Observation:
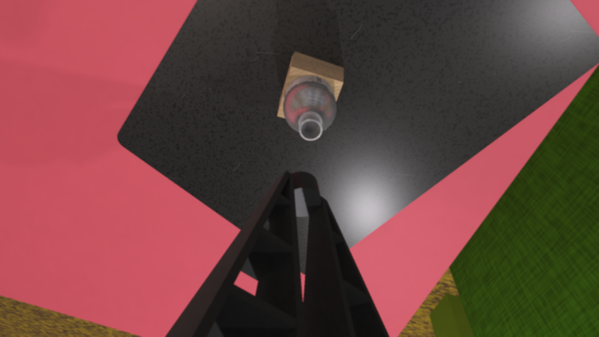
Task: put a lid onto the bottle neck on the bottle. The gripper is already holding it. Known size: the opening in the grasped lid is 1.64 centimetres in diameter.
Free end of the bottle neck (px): [310, 130]
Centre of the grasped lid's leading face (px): [300, 185]
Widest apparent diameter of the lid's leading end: 35 px
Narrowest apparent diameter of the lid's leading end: 28 px
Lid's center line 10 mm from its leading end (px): [301, 196]
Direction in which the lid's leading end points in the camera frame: [-0.09, -0.55, 0.83]
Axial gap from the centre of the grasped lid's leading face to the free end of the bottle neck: 44.0 mm
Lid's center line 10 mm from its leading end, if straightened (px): [300, 196]
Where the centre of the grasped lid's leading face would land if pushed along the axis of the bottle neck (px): [300, 148]

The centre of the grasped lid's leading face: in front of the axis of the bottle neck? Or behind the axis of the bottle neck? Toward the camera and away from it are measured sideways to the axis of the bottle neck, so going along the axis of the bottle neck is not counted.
Behind
